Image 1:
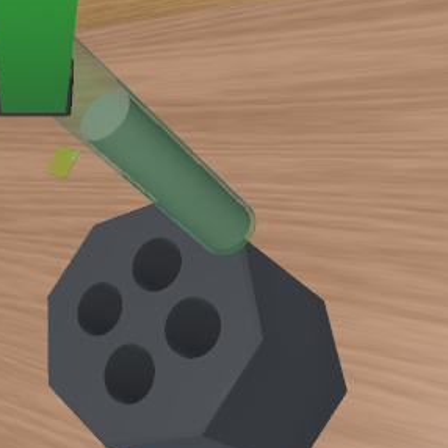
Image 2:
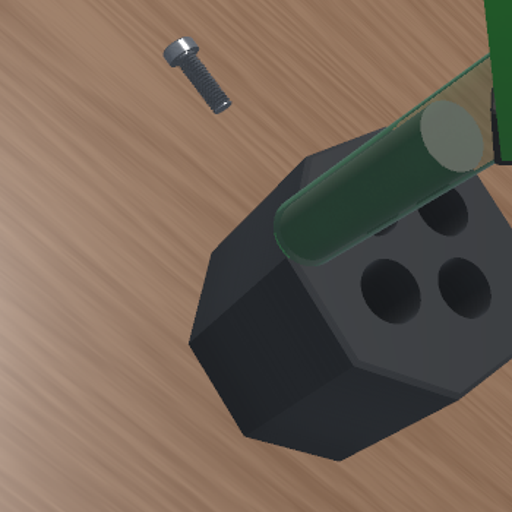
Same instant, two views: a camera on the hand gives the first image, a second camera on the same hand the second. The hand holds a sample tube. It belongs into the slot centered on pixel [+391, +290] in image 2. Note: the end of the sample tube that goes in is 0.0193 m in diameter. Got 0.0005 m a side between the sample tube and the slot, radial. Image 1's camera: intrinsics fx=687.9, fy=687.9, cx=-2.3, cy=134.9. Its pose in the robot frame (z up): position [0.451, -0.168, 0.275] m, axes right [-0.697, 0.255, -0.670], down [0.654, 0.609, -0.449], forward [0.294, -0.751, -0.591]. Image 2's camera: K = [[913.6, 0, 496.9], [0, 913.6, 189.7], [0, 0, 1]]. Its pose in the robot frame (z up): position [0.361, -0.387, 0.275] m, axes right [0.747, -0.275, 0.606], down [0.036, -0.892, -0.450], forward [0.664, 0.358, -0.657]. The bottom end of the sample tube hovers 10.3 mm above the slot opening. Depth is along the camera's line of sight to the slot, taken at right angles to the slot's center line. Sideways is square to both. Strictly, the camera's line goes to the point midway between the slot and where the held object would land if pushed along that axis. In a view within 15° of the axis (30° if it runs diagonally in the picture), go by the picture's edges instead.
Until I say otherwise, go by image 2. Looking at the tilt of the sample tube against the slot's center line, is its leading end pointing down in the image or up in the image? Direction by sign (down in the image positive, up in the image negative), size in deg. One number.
-5

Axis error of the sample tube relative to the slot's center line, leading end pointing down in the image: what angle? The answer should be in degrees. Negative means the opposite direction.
-5

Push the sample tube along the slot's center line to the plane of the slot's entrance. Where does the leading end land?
(287, 248)

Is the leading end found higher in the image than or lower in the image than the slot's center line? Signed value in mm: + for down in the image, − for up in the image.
-27

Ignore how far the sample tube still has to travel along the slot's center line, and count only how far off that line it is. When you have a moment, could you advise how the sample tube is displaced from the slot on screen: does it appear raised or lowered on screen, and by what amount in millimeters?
Raised, 27 mm

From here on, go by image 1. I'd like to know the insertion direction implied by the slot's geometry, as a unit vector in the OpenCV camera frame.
[0.67, 0.45, 0.59]

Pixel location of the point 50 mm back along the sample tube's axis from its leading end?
(139, 147)

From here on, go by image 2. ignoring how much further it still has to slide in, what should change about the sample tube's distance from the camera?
make it farther

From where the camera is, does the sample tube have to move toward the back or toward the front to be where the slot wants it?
back

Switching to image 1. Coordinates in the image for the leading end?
(229, 228)

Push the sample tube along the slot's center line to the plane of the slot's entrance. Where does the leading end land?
(243, 240)

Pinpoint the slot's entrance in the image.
(156, 264)

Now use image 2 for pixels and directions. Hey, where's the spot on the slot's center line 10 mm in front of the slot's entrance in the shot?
(410, 277)

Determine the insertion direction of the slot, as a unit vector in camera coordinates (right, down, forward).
[-0.61, 0.45, 0.66]

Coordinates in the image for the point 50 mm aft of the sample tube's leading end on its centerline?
(409, 164)

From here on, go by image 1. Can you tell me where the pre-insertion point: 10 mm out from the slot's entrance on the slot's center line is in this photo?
(140, 254)

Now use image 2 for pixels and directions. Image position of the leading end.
(305, 232)

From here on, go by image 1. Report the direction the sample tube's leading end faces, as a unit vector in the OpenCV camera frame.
[0.68, 0.53, 0.50]

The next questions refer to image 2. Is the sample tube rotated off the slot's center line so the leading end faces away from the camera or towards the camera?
Away

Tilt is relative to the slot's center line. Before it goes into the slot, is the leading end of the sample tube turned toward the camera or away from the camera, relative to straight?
away

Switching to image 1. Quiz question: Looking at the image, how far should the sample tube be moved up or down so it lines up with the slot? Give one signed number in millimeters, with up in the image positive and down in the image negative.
-24 mm

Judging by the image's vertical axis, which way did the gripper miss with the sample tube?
Up
